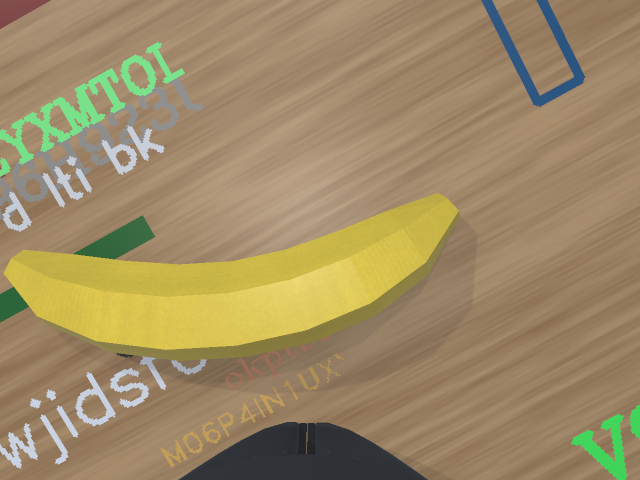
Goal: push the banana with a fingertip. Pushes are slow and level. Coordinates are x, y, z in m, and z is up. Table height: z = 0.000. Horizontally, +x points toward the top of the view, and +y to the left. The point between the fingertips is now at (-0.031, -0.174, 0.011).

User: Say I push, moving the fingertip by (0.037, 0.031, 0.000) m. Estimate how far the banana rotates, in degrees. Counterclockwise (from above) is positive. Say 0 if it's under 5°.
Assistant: -20

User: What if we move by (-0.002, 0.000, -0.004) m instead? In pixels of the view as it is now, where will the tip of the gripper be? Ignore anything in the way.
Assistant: (307, 432)

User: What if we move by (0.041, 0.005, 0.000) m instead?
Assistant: (287, 286)

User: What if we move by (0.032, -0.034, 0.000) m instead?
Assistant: (428, 319)
